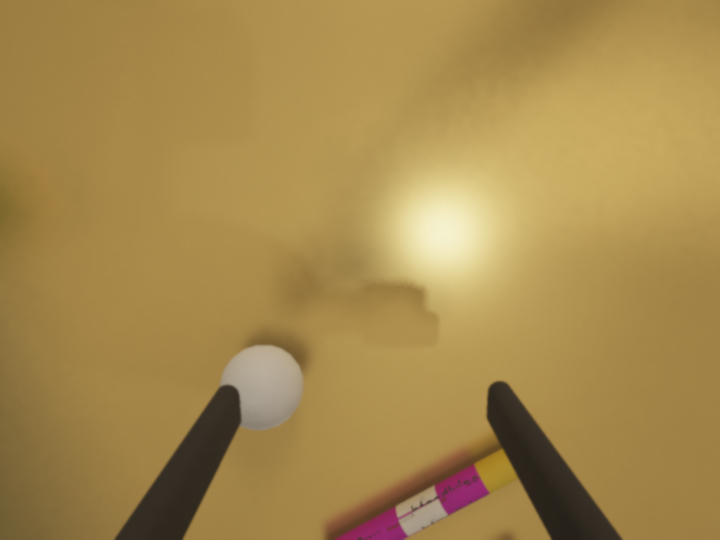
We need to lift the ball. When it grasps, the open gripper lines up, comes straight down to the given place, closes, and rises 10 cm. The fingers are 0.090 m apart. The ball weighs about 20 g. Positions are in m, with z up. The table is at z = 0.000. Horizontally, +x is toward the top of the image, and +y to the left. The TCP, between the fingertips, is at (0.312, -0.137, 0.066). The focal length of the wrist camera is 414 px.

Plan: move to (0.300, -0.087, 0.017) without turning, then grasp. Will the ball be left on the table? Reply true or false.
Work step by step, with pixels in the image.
Open fingertips: (168, 375) and (351, 373)
Their height above the table: 0.017 m
Way in: clear.
The fingers overlap it by 0.022 m from their tips.
Width at the pads: 0.039 m
Once gripped, the pads press on it head-on.
Weight: about 20 g
Center of mass: (262, 386), 0.005 m horizontally from the middle of where it's gripped
The pads can hold that.
Answer: false

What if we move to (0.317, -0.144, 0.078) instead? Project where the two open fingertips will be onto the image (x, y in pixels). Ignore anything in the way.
(250, 411) and (516, 408)

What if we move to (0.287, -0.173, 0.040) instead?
(342, 425) and (545, 422)

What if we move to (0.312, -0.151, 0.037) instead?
(291, 370) and (497, 367)

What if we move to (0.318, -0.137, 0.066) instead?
(241, 389) and (486, 386)
